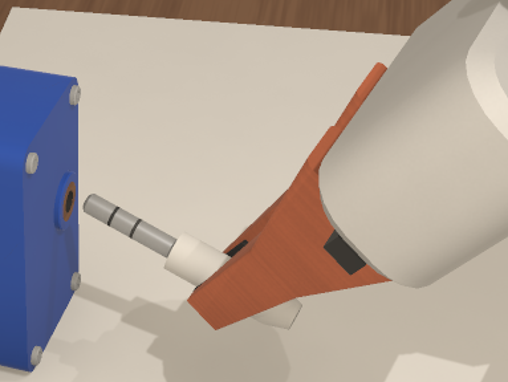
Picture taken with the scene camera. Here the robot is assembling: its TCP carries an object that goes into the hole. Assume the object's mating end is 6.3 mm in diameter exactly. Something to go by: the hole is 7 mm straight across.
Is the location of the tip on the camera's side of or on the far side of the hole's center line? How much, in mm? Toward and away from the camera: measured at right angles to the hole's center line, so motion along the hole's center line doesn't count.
Camera's side, 6.6 mm
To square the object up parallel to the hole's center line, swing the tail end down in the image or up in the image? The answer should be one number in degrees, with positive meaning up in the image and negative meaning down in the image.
18
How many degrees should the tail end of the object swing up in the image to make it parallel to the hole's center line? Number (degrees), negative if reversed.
18
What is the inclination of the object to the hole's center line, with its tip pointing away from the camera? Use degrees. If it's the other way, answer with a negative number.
-2
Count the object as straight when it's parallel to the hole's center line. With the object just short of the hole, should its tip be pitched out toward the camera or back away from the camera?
Back away from the camera
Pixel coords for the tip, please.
(86, 201)
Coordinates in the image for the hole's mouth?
(69, 201)
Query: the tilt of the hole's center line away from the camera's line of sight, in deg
75 deg
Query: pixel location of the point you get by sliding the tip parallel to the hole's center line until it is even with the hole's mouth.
(64, 197)
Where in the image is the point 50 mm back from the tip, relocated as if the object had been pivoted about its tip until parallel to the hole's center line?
(252, 232)
